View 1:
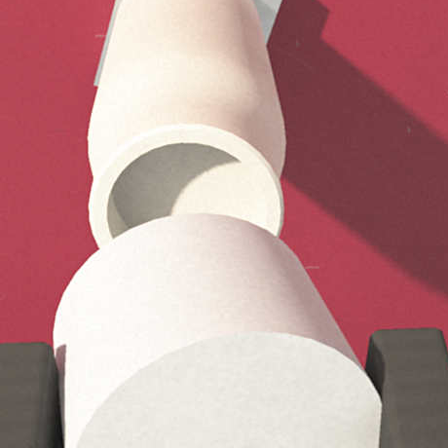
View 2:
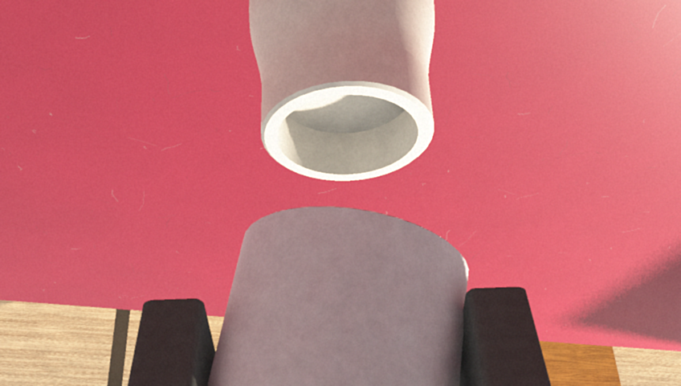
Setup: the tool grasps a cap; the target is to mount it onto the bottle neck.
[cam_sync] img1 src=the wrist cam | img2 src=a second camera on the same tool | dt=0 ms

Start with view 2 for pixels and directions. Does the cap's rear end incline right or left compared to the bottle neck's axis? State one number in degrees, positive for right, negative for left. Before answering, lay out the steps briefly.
Leading end at x=354, y=260
10 mm back along its center line: x=344, y=325
If it were straight, that would be at x=357, y=325
The difference has a component of 13.6 px left
At about 7.12 px/mm, that's 13.6 / 7.12 = 1.9 mm
Its rear end leans asin(1.9 / 10) = 11° that way, so its leading end points right
Answer: -11
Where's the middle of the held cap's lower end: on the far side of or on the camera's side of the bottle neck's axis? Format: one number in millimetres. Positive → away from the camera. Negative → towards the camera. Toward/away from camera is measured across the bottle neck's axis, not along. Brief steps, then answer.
View 2: leading end at x=354, y=260, bottle neck at x=347, y=137
View 1: leading end at x=186, y=329, bottle neck at x=186, y=215
Let g be the gap along the axis, d the offset away from view 2's camera, and s the offset to the right in view 2
s ≈ 0.1 mm
In view 2 it looks 18.0 mm out along the axis: 0.83 g + 0.56 d = 18.0
In view 1 it looks 14.3 mm out along the axis: 0.48 g - 0.87 d + 0.07 s = 14.3
Solving: g = 23.9 mm, d = -3.3 mm
Answer: -3.3
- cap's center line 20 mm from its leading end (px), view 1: x=222, y=435
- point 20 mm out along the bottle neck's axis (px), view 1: x=186, y=290
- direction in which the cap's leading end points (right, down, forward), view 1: [-0.22, -0.46, 0.86]
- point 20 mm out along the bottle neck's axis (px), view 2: x=353, y=246
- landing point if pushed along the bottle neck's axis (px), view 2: x=347, y=126
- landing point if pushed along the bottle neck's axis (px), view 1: x=187, y=234
